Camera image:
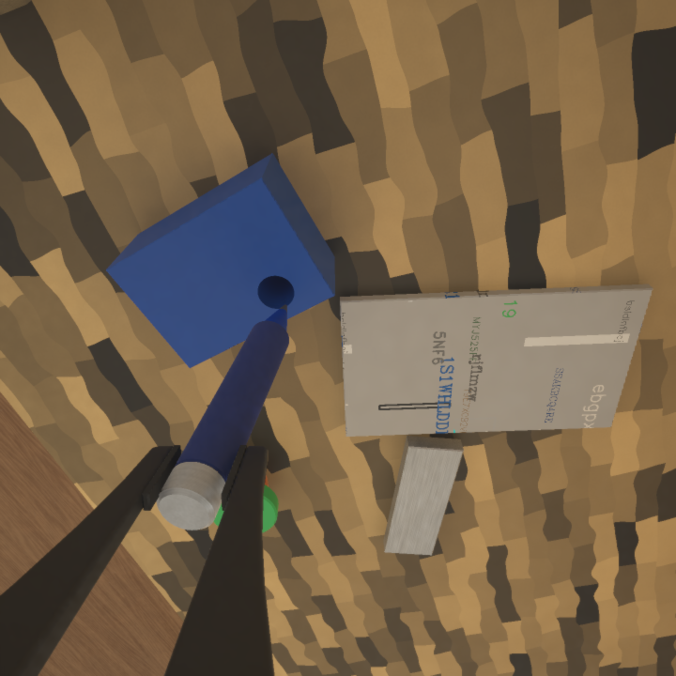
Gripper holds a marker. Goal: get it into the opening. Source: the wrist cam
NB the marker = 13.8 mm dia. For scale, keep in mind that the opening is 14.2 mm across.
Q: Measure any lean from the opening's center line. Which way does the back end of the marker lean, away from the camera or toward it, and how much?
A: Away from the camera, 2 degrees.

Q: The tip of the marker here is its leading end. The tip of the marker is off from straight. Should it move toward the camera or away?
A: away

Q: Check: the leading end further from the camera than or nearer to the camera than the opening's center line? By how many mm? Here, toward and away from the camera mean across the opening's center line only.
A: further, 3 mm

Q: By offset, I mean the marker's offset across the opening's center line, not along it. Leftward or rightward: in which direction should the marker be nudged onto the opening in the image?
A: Leftward

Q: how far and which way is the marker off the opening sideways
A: 5 mm right

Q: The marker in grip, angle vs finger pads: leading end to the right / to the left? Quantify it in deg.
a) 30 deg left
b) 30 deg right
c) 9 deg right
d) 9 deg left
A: c

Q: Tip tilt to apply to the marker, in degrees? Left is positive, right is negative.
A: +9°

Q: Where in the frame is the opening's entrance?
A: (275, 292)

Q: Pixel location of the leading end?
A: (285, 306)

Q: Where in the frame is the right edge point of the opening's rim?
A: (294, 296)

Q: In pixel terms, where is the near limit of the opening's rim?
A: (278, 276)

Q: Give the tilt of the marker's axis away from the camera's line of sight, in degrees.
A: 31 deg

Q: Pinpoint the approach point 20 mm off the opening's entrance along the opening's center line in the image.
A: (270, 317)

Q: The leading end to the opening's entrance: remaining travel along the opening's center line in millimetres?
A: 4 mm

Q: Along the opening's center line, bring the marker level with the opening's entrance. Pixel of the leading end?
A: (286, 301)

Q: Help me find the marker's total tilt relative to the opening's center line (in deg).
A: 9 deg
